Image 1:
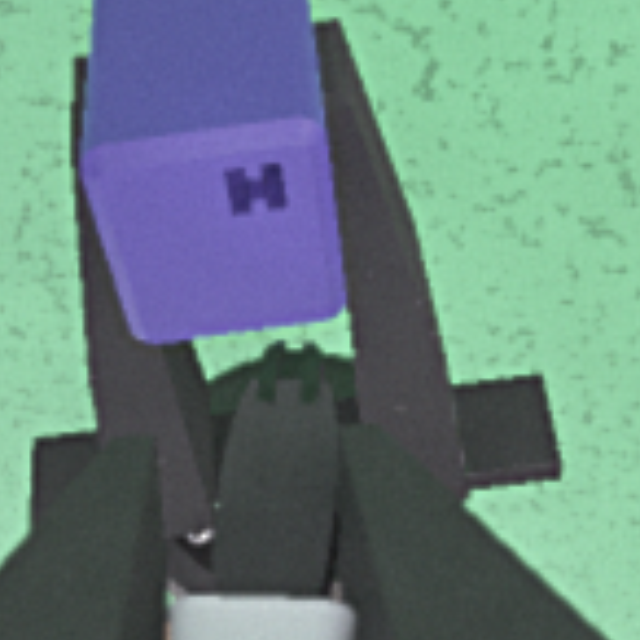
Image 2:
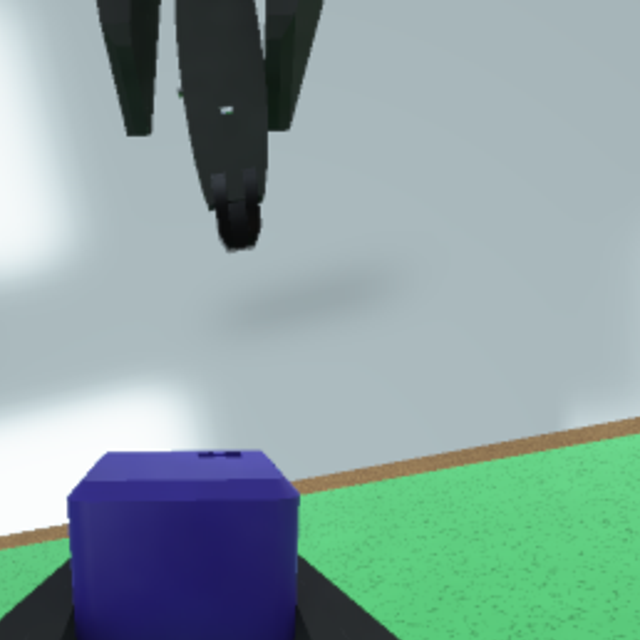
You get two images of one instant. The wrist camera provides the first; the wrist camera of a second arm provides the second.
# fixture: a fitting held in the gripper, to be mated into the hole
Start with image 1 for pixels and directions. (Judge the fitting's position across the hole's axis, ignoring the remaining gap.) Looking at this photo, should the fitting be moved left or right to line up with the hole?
It should be moved left.
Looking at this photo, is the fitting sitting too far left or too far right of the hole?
It's sitting too far right.
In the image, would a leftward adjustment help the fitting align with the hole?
Yes
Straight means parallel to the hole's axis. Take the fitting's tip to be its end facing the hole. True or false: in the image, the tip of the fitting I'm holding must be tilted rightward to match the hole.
False
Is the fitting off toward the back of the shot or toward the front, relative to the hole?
Toward the front
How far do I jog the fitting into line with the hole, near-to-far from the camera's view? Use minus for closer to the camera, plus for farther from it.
+1 mm
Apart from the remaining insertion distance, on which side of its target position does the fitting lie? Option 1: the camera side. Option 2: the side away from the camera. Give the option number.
1
